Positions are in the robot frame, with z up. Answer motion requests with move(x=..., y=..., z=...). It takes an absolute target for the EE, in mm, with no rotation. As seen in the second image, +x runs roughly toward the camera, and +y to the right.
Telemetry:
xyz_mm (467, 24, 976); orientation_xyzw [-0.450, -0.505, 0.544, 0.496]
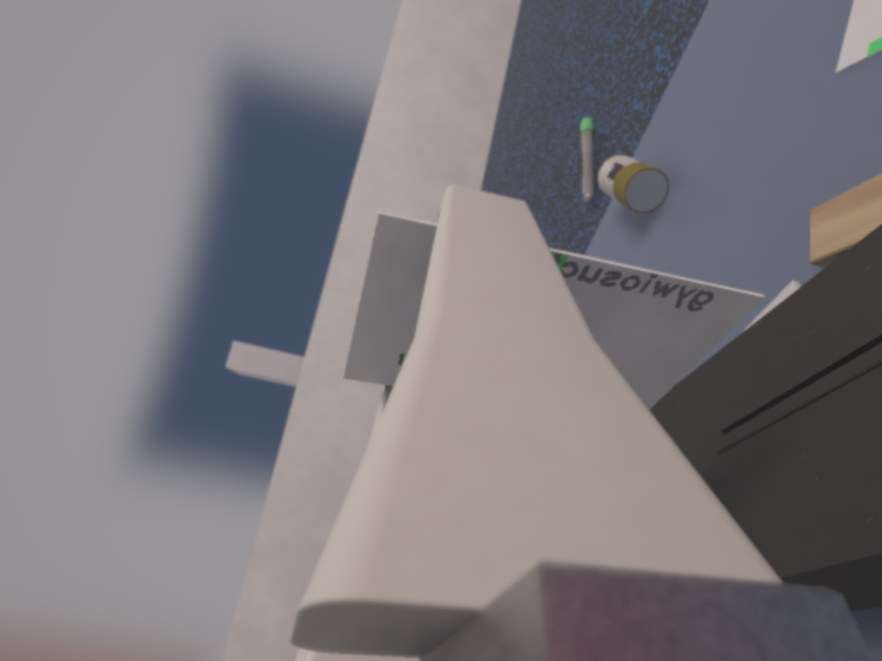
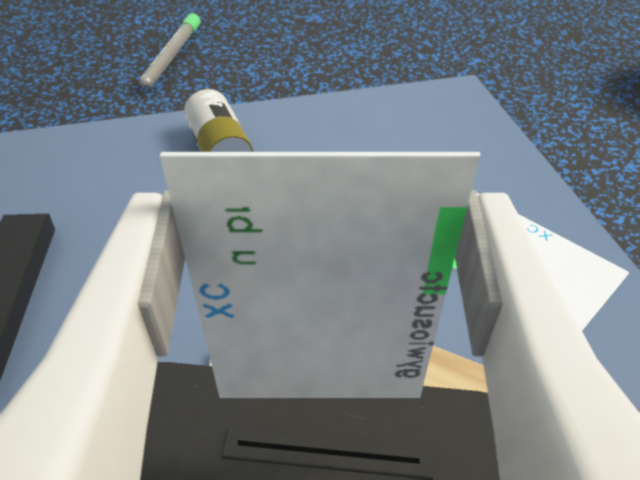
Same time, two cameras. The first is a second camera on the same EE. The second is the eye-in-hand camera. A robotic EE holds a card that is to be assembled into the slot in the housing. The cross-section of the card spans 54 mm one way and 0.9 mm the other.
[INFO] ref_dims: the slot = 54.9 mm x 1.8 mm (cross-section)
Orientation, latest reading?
[-0.450, -0.505, 0.544, 0.496]
